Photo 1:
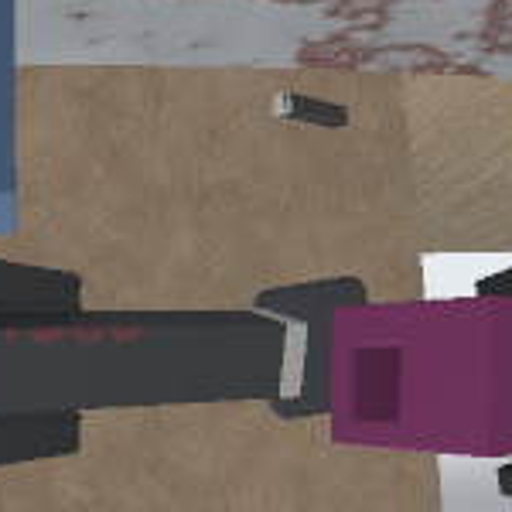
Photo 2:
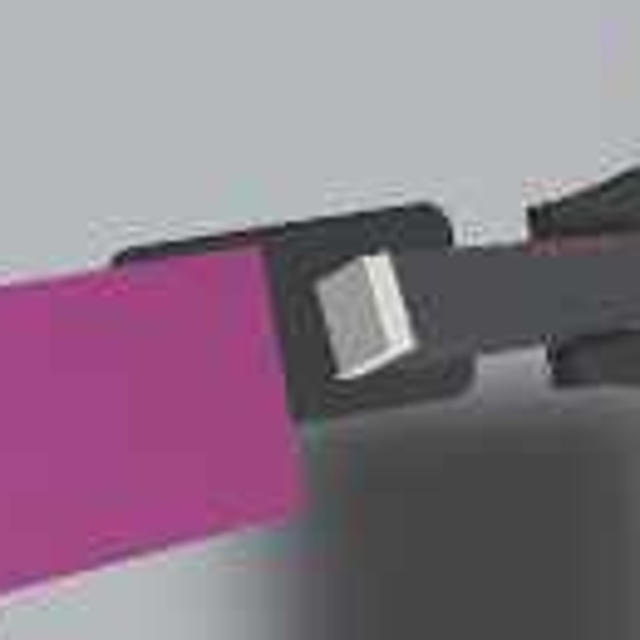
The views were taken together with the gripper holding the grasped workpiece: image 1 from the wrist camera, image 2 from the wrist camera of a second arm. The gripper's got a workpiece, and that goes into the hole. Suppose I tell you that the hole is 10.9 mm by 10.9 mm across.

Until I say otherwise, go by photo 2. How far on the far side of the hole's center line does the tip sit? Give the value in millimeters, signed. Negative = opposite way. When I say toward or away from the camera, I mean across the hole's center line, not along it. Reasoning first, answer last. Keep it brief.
Tip at [347, 319], hole at [214, 395]
Gap along the axis ≈ 21.6 mm
Pushed straight in, it lands at [163, 355]
Its miss has a component of 41.6 px away from the camera
Scale that way ≈ 6.22 px/mm
Offset = 41.6 / 6.22 = 6.7 mm
Final answer: 6.7
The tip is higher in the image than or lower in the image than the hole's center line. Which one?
Higher
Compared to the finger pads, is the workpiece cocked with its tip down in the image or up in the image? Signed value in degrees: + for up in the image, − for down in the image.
2
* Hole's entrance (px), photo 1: [373, 382]
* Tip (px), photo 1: [282, 352]
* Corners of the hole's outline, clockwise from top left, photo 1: [351, 346], [398, 345], [397, 420], [350, 417]
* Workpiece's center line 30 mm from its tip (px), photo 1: [73, 359]
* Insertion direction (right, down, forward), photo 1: [0.86, 0.05, 0.51]
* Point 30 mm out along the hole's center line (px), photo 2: [464, 341]
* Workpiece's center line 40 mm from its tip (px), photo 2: [612, 286]
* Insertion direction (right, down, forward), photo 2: [-0.85, 0.18, -0.49]
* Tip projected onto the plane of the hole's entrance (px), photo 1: [404, 355]
